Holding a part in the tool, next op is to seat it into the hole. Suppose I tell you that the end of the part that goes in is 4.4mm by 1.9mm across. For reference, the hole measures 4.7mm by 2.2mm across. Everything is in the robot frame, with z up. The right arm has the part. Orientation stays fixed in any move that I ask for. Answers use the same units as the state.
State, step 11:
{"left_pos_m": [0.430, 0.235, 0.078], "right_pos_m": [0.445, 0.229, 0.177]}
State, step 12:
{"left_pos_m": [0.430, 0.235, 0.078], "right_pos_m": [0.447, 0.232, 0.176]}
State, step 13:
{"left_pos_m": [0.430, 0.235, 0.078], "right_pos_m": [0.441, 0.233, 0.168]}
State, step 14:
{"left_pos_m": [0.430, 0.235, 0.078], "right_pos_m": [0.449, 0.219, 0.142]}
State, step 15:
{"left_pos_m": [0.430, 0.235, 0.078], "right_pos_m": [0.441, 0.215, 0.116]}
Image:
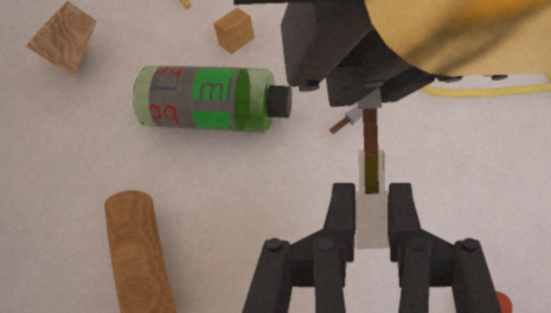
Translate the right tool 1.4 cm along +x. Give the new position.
[0.455, 0.215, 0.116]
